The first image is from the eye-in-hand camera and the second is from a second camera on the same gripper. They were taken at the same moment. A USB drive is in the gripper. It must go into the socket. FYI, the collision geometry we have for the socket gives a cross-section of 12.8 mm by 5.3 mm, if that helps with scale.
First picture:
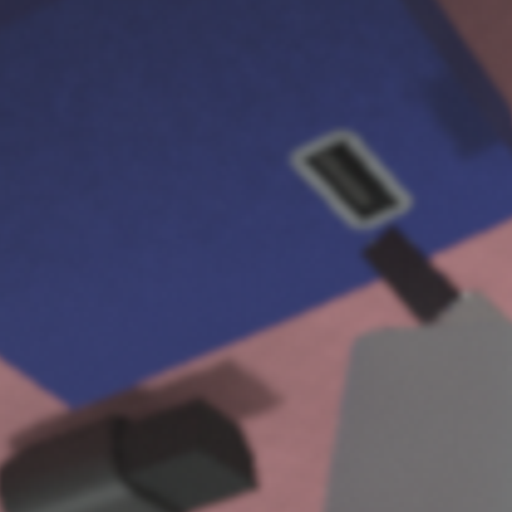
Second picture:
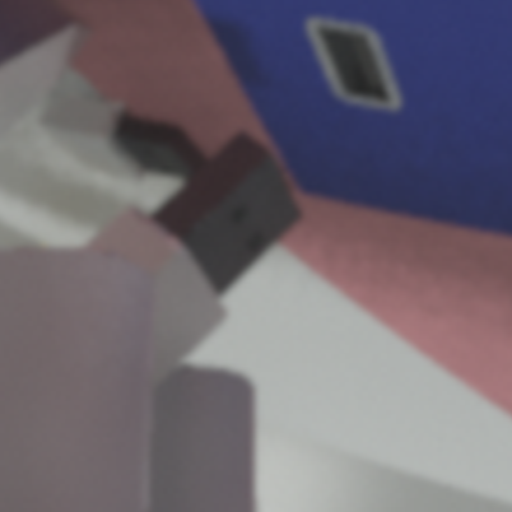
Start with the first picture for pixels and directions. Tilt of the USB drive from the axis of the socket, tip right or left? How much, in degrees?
21° left
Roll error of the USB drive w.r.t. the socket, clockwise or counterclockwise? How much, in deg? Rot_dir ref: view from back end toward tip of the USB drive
0°
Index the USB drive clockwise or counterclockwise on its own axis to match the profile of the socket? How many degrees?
0°
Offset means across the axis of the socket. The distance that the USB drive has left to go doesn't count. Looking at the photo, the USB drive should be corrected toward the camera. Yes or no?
No
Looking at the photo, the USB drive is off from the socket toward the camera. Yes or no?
Yes
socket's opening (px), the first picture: (353, 181)
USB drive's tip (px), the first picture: (404, 264)
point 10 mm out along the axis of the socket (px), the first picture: (369, 255)
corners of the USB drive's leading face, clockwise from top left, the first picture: (357, 251), (392, 220), (448, 275), (416, 304)
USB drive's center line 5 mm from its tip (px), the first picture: (432, 296)
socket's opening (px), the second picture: (355, 65)
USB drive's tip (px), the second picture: (273, 174)
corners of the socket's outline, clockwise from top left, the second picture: (314, 24), (366, 32), (392, 103), (345, 95)
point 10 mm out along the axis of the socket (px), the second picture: (319, 151)
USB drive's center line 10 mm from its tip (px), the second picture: (197, 246)
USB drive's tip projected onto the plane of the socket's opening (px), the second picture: (322, 61)
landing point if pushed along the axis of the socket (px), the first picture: (380, 166)
